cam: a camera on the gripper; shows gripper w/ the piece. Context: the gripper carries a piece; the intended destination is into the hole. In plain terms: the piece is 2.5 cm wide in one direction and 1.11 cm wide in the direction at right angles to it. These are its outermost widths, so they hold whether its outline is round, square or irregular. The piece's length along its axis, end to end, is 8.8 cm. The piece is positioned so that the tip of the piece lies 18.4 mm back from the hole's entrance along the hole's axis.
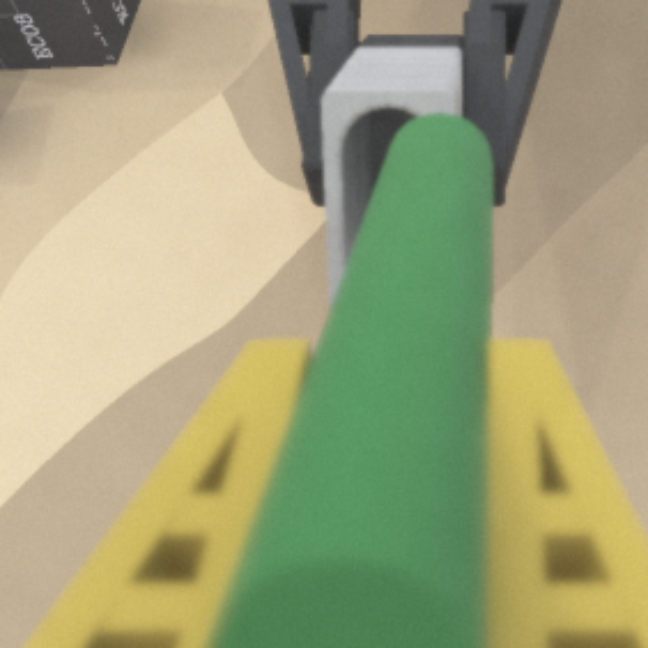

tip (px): [440, 226]
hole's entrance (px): [390, 211]
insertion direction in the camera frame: [0.00, -0.28, 0.96]
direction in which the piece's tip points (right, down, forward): [0.00, -0.28, 0.96]
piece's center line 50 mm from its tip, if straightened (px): [410, 426]
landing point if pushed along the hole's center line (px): [447, 184]

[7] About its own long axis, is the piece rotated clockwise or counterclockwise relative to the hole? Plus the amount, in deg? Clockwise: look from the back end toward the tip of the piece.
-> 0°

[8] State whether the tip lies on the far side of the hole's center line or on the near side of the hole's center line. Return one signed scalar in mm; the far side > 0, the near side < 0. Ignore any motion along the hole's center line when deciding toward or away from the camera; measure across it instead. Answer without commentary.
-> -5

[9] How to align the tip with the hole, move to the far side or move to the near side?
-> far side

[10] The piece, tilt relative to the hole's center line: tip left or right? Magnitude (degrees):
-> 0°

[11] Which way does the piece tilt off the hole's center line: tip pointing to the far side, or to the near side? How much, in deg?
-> 0°

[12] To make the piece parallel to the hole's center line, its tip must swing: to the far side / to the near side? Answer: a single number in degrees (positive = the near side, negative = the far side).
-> 0
